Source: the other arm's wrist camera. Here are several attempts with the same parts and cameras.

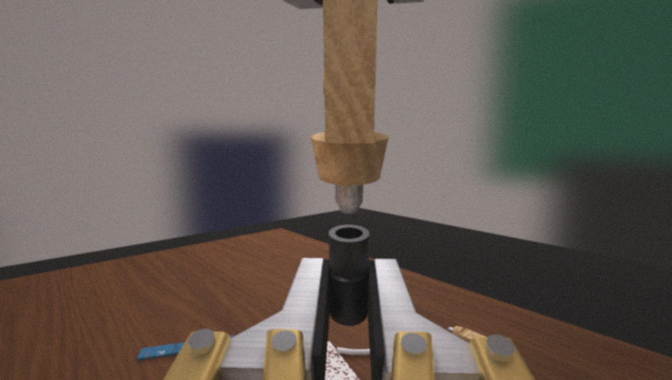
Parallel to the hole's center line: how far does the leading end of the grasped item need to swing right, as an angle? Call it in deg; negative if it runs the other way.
0
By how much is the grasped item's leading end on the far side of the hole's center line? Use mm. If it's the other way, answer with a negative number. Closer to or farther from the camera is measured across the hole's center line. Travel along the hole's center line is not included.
0
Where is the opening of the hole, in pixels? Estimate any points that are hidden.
(349, 232)
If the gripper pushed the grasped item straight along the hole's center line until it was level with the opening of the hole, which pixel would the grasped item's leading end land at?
(349, 232)

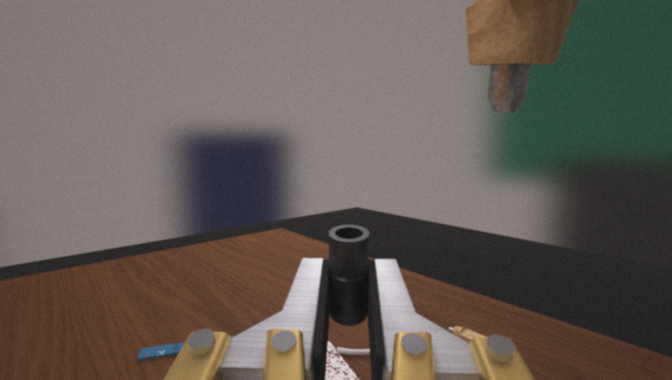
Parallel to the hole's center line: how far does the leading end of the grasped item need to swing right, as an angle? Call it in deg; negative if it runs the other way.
0
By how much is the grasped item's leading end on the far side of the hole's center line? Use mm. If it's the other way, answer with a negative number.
-3
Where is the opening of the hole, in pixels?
(349, 232)
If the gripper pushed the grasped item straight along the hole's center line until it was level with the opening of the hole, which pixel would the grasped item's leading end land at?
(484, 252)

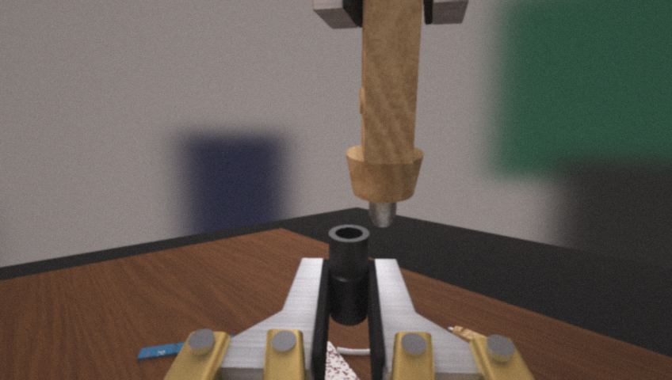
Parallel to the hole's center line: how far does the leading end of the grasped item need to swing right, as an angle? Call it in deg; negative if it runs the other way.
0
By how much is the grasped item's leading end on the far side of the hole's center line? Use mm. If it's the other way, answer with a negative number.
1
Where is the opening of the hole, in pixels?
(349, 232)
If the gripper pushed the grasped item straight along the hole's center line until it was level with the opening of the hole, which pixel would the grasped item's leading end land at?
(381, 232)

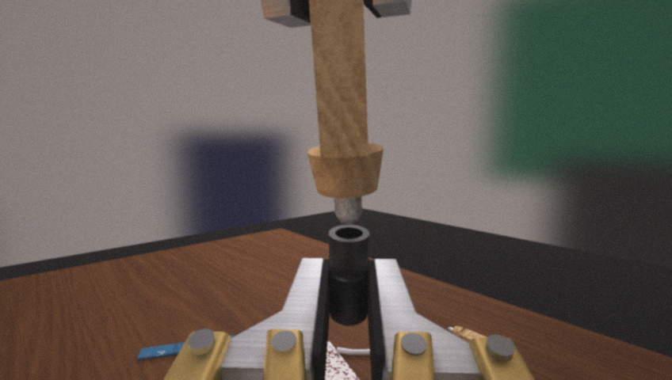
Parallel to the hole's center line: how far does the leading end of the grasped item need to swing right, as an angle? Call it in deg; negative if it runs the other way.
-3
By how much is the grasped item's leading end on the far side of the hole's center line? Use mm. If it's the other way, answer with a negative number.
0
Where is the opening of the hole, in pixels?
(349, 232)
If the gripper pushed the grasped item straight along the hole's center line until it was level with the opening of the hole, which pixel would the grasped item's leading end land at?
(349, 232)

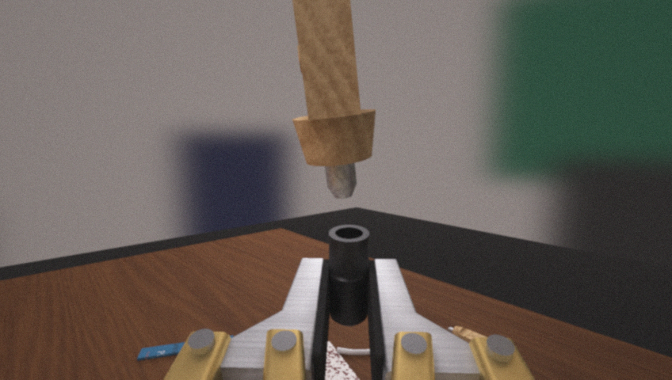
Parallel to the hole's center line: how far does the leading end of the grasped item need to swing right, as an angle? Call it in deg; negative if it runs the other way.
-6
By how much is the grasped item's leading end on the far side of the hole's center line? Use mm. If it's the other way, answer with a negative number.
-5
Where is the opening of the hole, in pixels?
(349, 232)
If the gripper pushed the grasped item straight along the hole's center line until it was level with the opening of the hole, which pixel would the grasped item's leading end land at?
(343, 241)

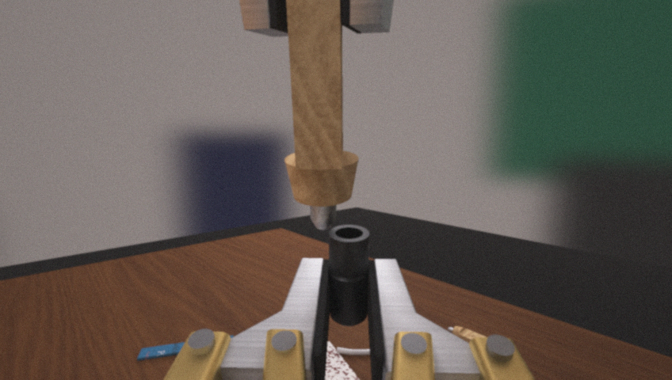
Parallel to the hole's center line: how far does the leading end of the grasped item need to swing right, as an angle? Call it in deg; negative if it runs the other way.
0
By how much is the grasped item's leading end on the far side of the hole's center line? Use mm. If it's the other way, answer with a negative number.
3
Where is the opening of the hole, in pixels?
(349, 232)
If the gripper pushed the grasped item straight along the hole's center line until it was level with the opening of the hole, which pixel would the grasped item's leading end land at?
(323, 227)

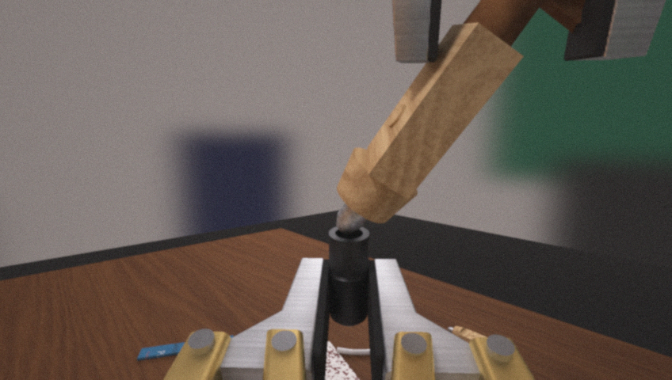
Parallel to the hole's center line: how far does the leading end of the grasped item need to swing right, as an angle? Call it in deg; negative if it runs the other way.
32
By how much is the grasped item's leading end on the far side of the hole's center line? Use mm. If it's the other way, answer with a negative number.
0
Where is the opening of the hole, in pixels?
(349, 232)
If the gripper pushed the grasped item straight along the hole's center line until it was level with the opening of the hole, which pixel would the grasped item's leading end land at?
(343, 232)

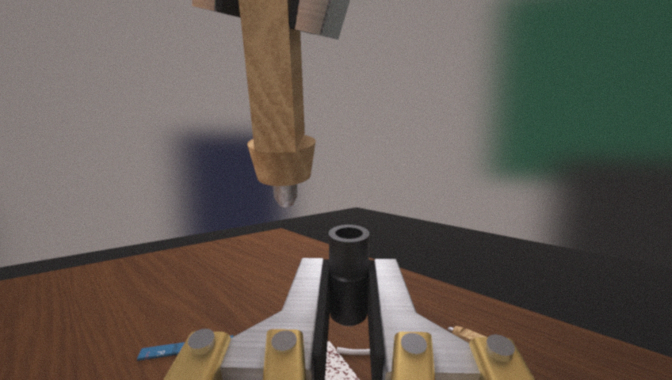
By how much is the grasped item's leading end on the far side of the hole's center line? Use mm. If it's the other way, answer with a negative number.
14
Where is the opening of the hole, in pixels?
(349, 232)
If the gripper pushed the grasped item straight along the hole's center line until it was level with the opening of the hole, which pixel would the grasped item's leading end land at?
(286, 213)
